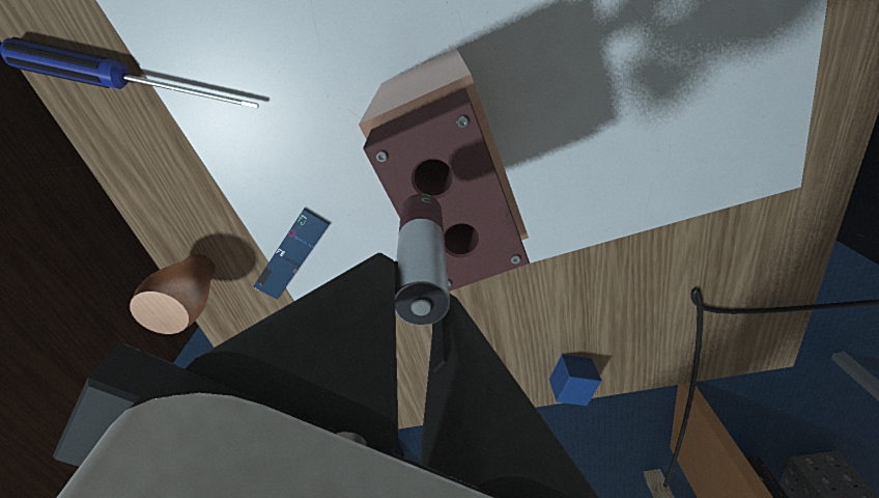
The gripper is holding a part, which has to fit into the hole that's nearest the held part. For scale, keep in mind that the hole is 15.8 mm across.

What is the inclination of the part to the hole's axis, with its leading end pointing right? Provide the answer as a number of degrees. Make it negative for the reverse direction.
-1
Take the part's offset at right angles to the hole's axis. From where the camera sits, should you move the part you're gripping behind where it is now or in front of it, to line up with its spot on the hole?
In front
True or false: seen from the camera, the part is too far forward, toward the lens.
False
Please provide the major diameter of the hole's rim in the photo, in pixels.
39
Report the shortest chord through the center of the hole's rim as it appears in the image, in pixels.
37
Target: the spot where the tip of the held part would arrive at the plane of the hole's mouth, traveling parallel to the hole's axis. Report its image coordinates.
[422, 182]
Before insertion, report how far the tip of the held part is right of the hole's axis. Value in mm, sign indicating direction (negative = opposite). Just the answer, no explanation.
-4
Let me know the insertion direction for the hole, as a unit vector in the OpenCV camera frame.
[-0.02, -0.52, 0.85]
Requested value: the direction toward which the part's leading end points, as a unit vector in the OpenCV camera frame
[-0.04, -0.54, 0.84]
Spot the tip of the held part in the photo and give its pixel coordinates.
[421, 211]
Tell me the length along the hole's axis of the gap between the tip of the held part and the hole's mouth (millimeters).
27
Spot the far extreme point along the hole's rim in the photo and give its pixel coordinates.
[433, 196]
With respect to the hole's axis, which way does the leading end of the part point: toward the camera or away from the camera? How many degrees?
1 deg toward
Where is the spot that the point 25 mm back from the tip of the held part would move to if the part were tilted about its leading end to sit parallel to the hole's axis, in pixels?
[420, 249]
